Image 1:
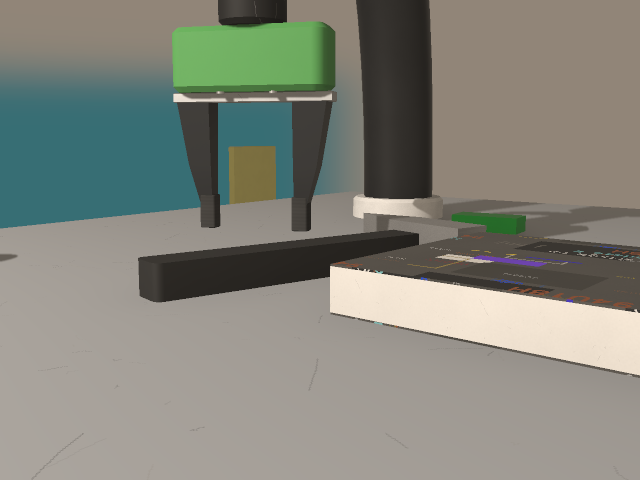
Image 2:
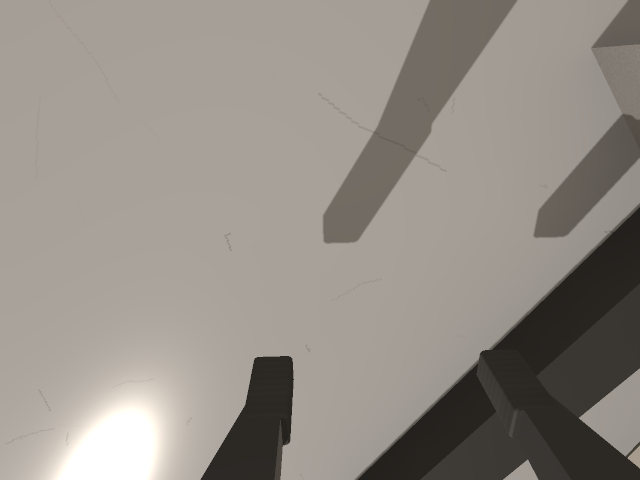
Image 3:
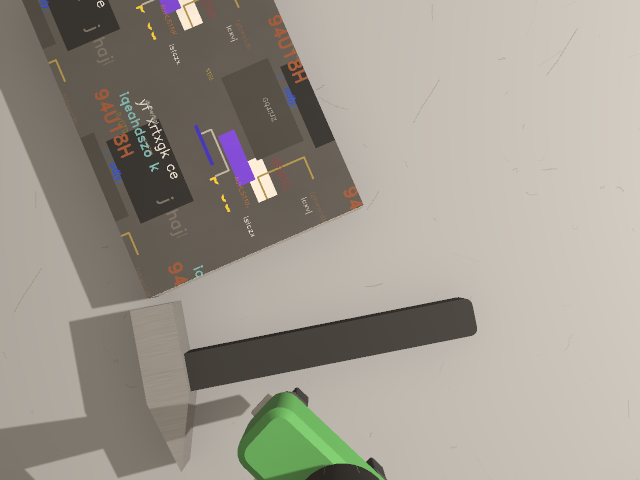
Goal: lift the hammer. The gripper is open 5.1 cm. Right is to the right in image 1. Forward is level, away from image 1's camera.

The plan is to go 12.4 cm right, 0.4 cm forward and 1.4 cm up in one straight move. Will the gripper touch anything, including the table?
No
